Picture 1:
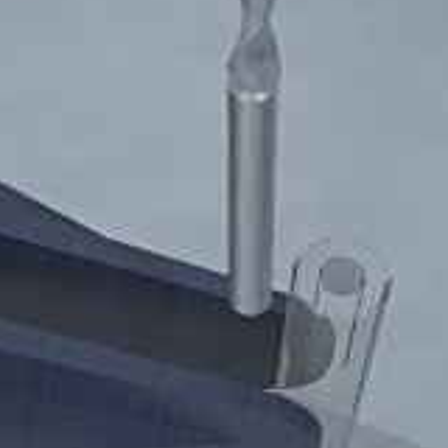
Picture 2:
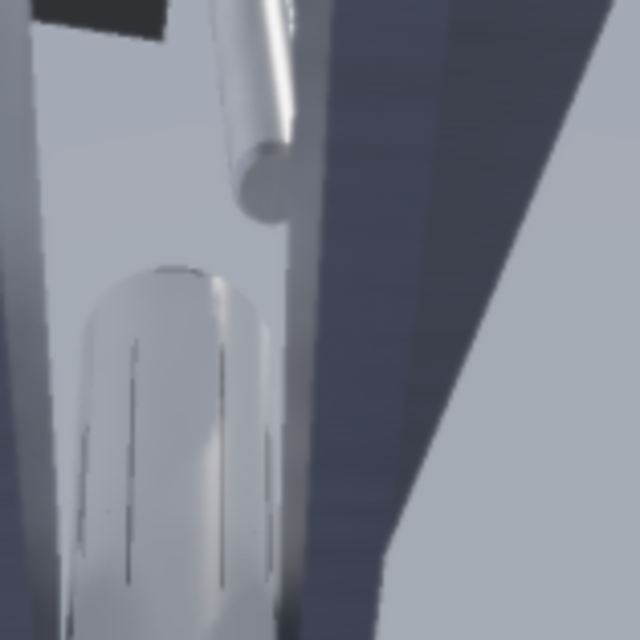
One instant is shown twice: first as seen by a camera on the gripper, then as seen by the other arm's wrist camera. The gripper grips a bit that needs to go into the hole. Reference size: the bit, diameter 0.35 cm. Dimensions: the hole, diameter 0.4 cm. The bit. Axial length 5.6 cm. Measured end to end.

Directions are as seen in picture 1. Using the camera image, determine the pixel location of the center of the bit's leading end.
(250, 300)
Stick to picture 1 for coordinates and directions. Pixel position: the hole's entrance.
(342, 276)
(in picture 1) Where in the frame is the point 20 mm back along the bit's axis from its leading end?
(252, 132)
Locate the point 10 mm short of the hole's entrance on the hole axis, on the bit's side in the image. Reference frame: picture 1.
(356, 207)
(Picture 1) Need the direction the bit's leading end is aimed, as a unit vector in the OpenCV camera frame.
[-0.11, 0.57, 0.81]
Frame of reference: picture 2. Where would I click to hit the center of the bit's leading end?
(274, 189)
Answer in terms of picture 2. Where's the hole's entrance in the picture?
(178, 358)
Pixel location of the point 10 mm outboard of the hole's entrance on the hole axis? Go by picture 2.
(180, 222)
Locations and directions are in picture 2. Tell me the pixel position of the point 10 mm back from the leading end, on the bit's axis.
(253, 39)
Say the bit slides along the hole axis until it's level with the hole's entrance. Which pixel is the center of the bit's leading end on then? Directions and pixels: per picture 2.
(274, 193)
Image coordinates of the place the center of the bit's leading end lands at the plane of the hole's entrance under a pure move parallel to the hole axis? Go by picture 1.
(250, 302)
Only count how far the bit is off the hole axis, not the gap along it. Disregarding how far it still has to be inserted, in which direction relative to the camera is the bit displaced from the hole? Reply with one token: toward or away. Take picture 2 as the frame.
toward
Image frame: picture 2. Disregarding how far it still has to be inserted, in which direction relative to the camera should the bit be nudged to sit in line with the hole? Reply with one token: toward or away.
away
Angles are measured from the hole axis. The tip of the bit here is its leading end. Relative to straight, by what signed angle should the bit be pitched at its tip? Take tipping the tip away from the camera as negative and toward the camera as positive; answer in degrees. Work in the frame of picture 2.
+3°
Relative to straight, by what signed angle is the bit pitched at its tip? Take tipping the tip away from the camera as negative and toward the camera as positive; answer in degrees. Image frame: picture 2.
-3°
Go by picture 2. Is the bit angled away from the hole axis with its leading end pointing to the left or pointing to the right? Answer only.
Right
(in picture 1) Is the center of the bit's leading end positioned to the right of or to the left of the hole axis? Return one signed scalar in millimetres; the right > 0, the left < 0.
-7.3
